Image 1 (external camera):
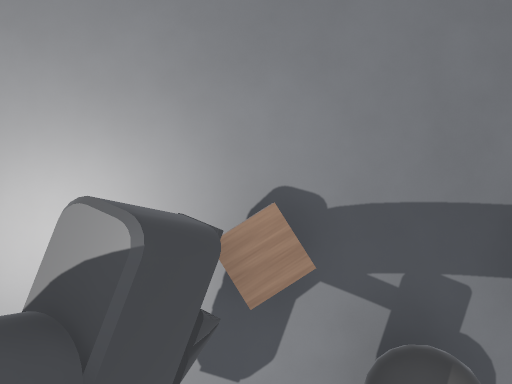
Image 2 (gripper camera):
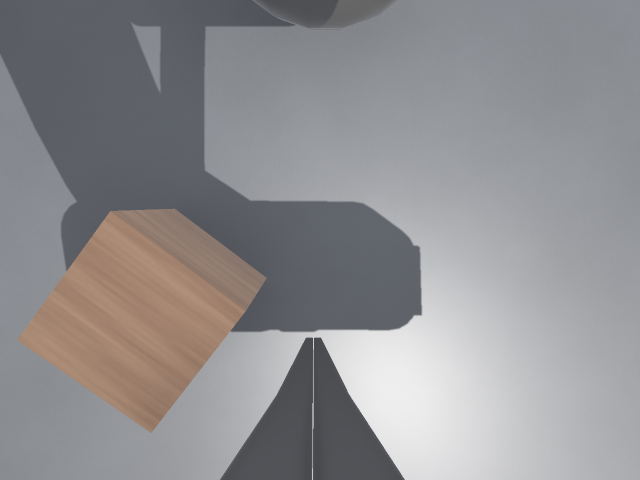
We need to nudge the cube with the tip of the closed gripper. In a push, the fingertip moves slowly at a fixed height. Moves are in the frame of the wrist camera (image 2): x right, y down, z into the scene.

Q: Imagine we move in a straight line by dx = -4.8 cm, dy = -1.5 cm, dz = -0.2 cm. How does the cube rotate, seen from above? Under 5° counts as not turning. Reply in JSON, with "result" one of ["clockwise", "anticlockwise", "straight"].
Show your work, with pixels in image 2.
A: The push goes from [313, 352] to [163, 306].
In image 2, it goes mostly left.
The center of mass is at [164, 303].
The push's line passes through the center of mass.
Pushing left, through the center of mass, slides it with almost no turn.
Answer: {"result": "straight"}
